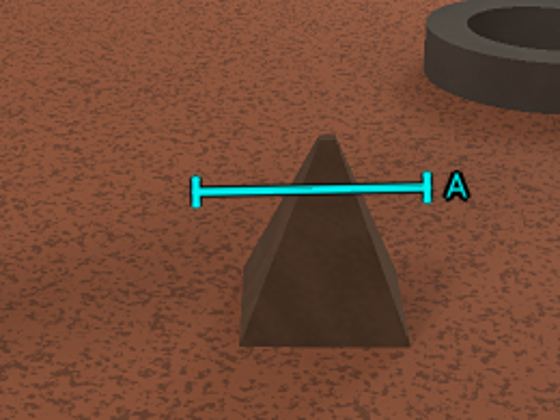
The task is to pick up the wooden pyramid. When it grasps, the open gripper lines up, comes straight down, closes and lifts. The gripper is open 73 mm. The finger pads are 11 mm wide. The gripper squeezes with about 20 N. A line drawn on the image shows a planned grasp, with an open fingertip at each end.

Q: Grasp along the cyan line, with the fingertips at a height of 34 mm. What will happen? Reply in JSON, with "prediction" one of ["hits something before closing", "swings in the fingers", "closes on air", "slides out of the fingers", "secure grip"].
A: {"prediction": "secure grip"}
